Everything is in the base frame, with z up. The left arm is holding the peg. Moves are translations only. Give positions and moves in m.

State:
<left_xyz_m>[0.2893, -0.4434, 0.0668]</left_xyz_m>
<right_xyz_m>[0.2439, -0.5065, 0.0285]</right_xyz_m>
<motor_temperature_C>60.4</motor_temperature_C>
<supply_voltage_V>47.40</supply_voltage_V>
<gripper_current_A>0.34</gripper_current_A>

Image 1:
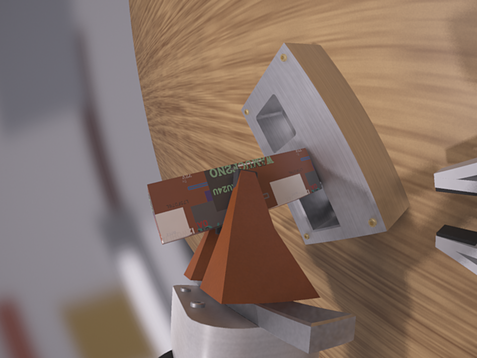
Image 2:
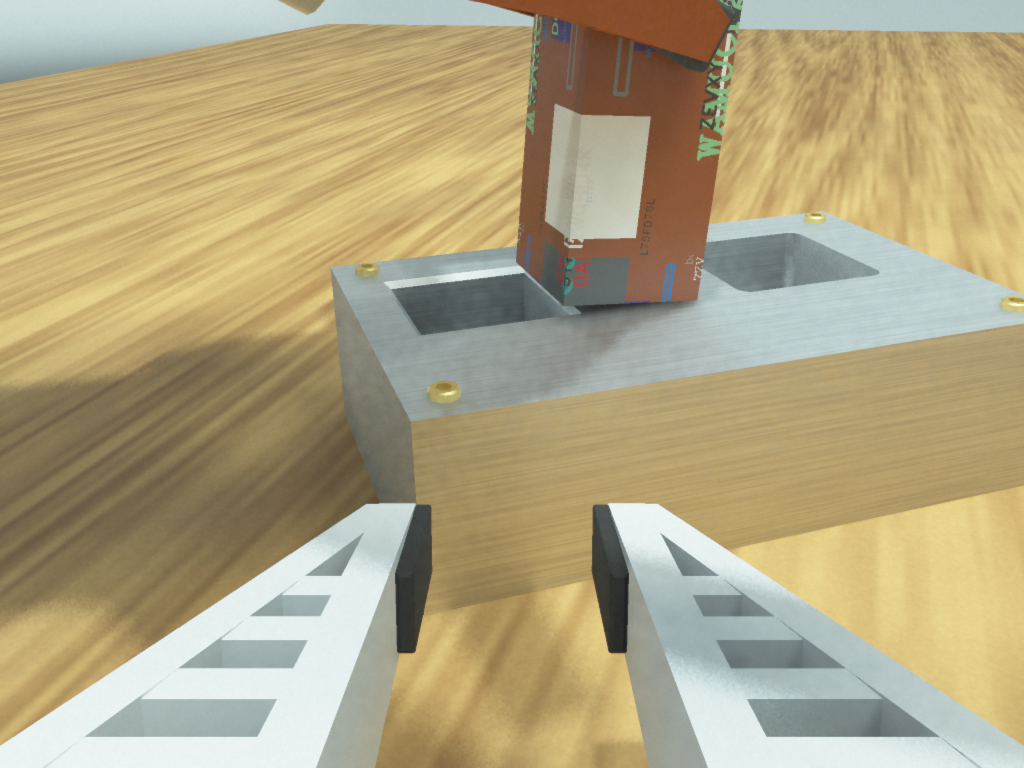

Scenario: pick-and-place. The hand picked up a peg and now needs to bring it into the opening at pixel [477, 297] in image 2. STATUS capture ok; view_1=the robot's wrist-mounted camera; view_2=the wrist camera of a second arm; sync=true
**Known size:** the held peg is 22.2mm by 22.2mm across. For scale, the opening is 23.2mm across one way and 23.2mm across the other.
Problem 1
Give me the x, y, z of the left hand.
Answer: [0.2893, -0.4434, 0.0668]

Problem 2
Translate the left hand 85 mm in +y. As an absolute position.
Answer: [0.2893, -0.3584, 0.0668]
